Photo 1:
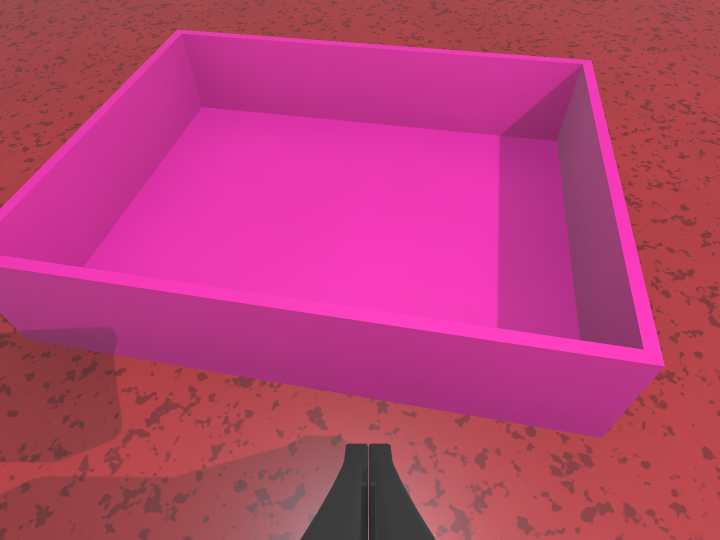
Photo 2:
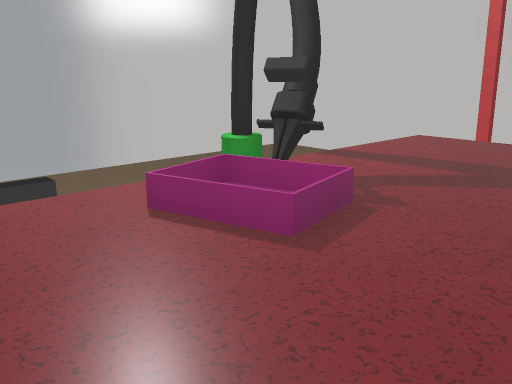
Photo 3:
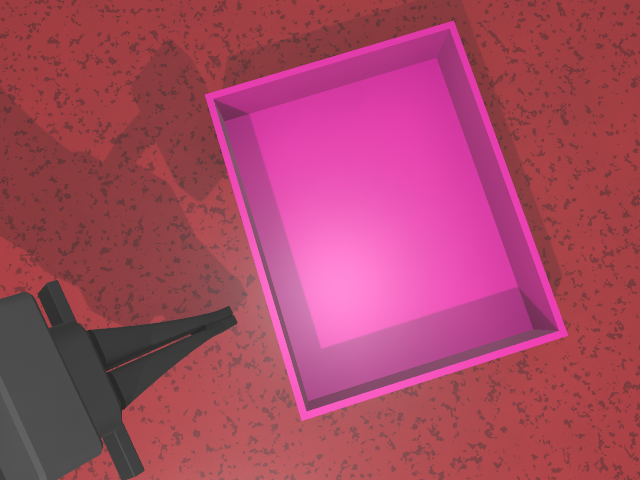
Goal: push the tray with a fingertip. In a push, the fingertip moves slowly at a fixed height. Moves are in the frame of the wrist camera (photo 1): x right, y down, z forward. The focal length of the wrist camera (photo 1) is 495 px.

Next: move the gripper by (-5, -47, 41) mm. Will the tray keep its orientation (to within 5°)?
Yes.
